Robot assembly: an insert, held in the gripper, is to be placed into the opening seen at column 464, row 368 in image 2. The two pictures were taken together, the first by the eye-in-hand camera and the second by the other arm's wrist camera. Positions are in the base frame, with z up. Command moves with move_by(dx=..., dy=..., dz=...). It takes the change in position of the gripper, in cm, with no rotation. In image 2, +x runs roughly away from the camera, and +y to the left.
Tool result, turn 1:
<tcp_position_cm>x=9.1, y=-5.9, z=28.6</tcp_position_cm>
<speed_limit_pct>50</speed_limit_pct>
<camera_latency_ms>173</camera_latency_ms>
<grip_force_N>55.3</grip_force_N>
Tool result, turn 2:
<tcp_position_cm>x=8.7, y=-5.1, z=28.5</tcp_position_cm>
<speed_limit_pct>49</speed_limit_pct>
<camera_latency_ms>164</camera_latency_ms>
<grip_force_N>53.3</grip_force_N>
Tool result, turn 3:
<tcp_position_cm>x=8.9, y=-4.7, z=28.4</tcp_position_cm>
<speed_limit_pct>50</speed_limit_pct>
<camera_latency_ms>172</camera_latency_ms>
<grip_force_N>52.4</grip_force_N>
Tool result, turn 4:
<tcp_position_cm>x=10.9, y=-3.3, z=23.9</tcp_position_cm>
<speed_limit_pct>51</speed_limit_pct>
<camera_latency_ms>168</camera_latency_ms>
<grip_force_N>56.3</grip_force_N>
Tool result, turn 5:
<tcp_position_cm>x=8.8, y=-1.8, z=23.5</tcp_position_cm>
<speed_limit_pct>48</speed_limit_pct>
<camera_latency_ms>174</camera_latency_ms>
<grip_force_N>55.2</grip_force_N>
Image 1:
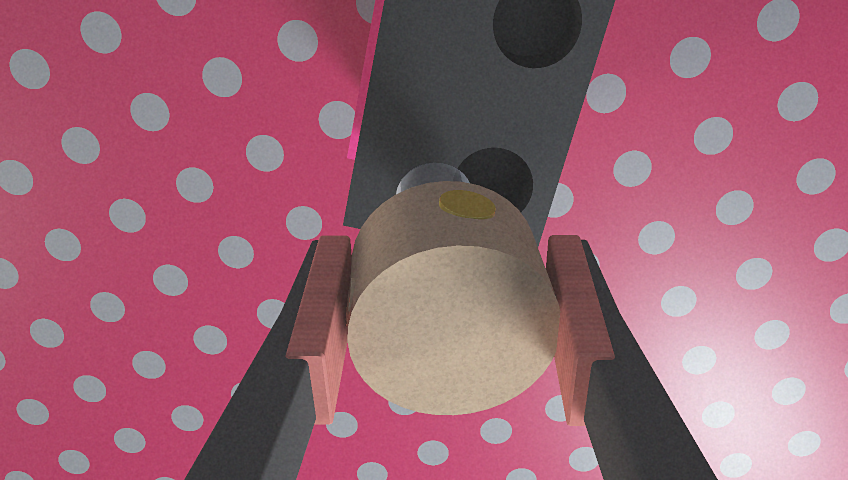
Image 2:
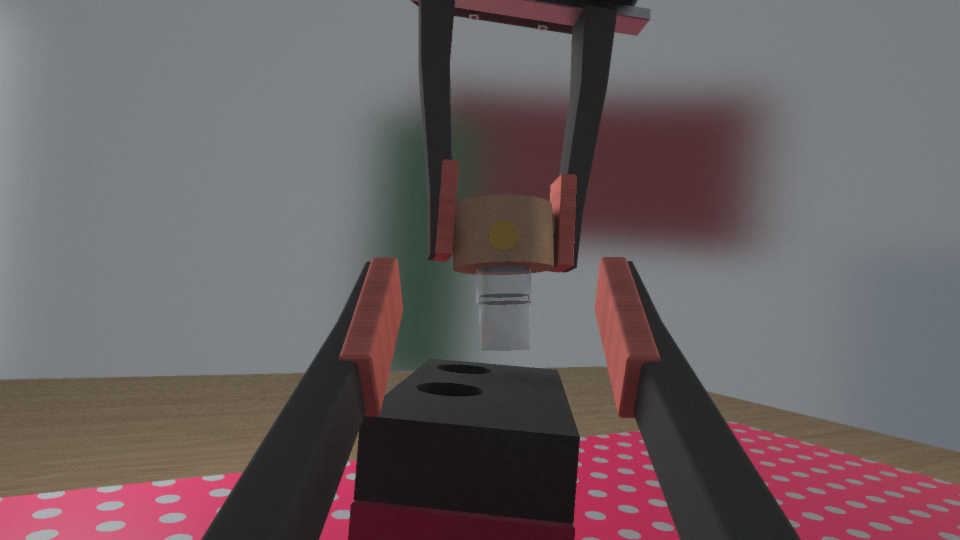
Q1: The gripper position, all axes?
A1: x=8.8, y=-1.8, z=23.5
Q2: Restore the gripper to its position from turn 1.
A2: move_by(dx=0.3, dy=-4.1, dz=5.1)
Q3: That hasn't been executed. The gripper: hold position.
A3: move_by(dx=0.0, dy=0.0, dz=0.0)
